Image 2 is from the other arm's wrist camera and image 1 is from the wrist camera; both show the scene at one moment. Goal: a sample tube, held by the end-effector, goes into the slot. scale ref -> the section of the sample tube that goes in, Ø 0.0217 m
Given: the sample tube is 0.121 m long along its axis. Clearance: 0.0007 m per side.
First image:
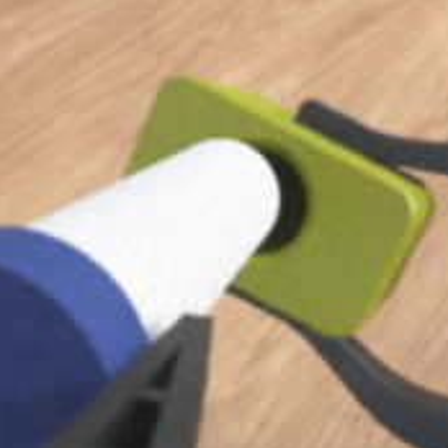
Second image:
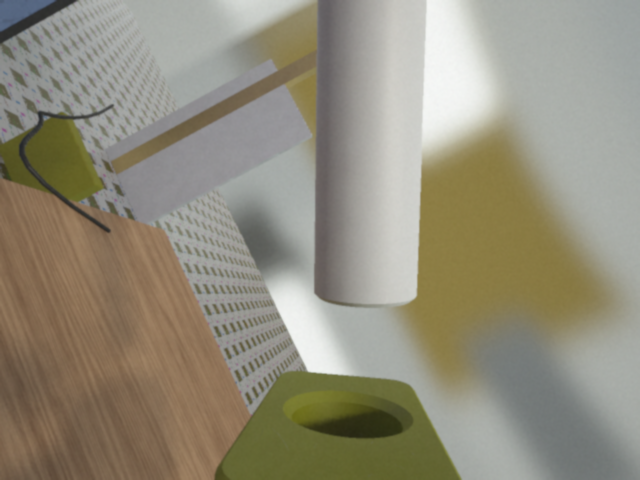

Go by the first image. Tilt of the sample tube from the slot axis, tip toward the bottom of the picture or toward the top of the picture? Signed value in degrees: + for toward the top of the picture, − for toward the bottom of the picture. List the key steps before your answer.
Tip at [223, 196]
50 mm back along its center line: [162, 246]
If it were straight, that would be at [127, 208]
The difference has a component of 38.0 px toward the bottom of the picture
At about 6.91 px/mm, that's 38.0 / 6.91 = 5.5 mm
Its back end leans asin(5.5 / 50) = 6° that way, so its tip points toward the top of the picture
Answer: 6

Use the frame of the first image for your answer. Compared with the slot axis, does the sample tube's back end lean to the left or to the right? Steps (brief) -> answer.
Tip at [223, 196]
50 mm back along its center line: [162, 246]
If it were straight, that would be at [127, 208]
The difference has a component of 32.1 px to the right
At about 6.46 px/mm, that's 32.1 / 6.46 = 5.0 mm
Its back end leans asin(5.0 / 50) = 6° that way, so its tip points to the left
Answer: right

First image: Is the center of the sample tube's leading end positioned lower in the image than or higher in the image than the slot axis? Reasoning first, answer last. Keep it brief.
Tip at [223, 196], slot at [254, 203]
Gap along the axis ≈ 23.8 mm
Pushed straight in, it lands at [254, 193]
Its miss has a component of 9.6 px toward the top of the picture
Scale that way ≈ 4.72 px/mm
Offset = 9.6 / 4.72 = 2.0 mm
Answer: higher
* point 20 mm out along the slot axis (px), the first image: [229, 206]
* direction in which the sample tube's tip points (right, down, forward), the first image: [0.09, -0.35, 0.93]
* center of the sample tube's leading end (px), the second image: [364, 297]
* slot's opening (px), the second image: [347, 410]
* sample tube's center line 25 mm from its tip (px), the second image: [367, 178]
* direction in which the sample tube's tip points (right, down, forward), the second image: [-0.01, 1.00, 0.10]
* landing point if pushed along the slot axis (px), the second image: [356, 410]
